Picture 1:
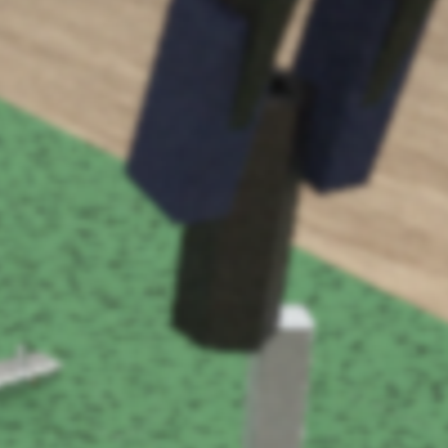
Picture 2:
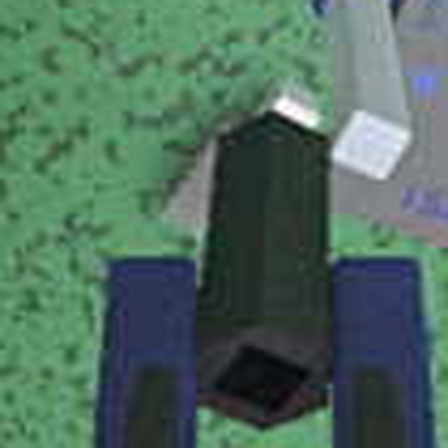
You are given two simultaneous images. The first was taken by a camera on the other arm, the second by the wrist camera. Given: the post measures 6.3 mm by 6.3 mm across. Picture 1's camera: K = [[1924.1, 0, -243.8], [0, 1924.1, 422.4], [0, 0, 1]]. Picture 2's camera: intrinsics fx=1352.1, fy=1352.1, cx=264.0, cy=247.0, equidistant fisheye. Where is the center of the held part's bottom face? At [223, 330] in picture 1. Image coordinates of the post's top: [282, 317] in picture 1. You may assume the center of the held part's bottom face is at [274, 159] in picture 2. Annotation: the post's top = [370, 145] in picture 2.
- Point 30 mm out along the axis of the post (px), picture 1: [302, 82]
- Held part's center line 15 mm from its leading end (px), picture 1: [239, 219]
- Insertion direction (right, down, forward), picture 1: [0.04, 0.90, 0.44]
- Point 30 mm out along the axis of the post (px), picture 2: [388, 314]
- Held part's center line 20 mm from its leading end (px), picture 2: [266, 287]
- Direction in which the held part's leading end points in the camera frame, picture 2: [0.04, -0.64, 0.77]
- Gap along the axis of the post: 0.9 mm
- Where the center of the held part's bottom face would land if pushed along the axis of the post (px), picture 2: [274, 155]
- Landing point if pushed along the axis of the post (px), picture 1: [223, 336]
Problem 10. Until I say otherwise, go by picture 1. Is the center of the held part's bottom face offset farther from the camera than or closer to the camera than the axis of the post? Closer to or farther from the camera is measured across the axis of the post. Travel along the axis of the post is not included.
Closer
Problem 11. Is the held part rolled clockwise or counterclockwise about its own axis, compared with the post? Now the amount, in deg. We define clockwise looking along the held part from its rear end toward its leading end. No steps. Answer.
4° clockwise
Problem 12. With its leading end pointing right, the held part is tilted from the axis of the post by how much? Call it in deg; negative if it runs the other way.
-3
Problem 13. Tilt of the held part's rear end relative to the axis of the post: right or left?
Right
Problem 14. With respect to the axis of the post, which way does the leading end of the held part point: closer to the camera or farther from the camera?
Farther
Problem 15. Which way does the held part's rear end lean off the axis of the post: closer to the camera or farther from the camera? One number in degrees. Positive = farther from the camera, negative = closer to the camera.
-6
